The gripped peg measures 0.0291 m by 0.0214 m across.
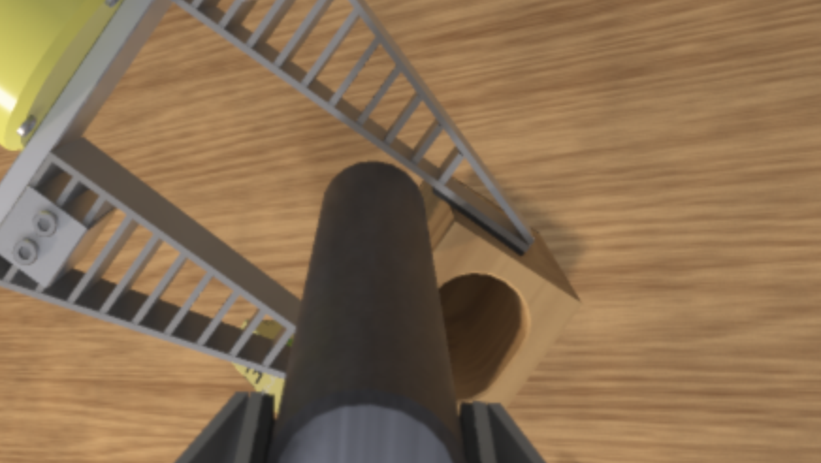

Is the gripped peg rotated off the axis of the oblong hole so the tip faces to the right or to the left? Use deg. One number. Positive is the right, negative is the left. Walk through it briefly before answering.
Tip at (371, 228)
50 mm back along its center line: (369, 313)
If it were straight, that would be at (381, 320)
The difference has a component of 10.0 px to the left
At about 6.2 px/mm, that's 10.0 / 6.2 = 1.6 mm
Its rear end leans asin(1.6 / 50) = 2° that way, so its tip points to the right
Final answer: +2
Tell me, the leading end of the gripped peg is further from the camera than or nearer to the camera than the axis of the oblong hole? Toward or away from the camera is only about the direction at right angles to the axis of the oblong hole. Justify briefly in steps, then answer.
Tip at (371, 228), oblong hole at (465, 338)
Gap along the axis ≈ 3.0 mm
Pushed straight in, it lands at (371, 223)
Its miss has a component of 130.8 px nearer to the camera
Scale that way ≈ 4.53 px/mm
Offset = 130.8 / 4.53 = 28.9 mm
Final answer: Nearer
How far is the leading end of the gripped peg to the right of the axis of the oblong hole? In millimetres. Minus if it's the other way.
-14.3
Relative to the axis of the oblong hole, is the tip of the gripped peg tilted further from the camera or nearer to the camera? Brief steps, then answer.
If it were straight, the gripped peg would be seen about 17° from end-on
It's seen about 16° from end-on
Its rear end leans 17 - 16 = 1° nearer to the camera, so its tip points further from the camera
Final answer: Further
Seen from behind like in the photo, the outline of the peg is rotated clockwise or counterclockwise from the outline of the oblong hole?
counterclockwise
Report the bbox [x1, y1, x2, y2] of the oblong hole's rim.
[403, 274, 527, 401]
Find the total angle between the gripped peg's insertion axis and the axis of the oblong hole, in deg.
3
